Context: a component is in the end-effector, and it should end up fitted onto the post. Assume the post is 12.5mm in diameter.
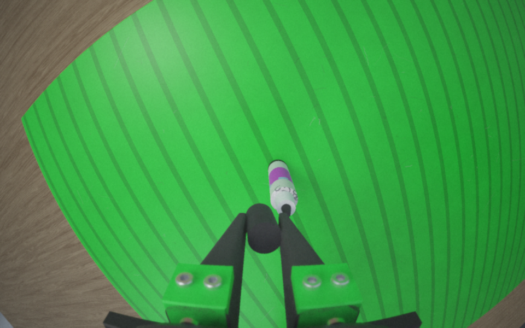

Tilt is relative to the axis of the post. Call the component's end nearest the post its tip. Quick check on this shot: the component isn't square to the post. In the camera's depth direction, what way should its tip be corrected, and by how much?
Toward the camera, 7°
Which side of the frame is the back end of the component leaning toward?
Right
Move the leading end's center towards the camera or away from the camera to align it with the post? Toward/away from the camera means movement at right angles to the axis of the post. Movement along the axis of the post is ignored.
away
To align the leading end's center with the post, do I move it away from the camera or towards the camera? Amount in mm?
away, 2 mm
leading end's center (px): (259, 216)
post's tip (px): (287, 214)
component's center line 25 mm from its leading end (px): (264, 234)
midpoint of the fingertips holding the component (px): (262, 221)
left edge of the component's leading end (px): (245, 217)
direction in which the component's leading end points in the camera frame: [-0.10, -0.12, 0.99]
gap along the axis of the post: 2 mm
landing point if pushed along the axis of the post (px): (259, 214)
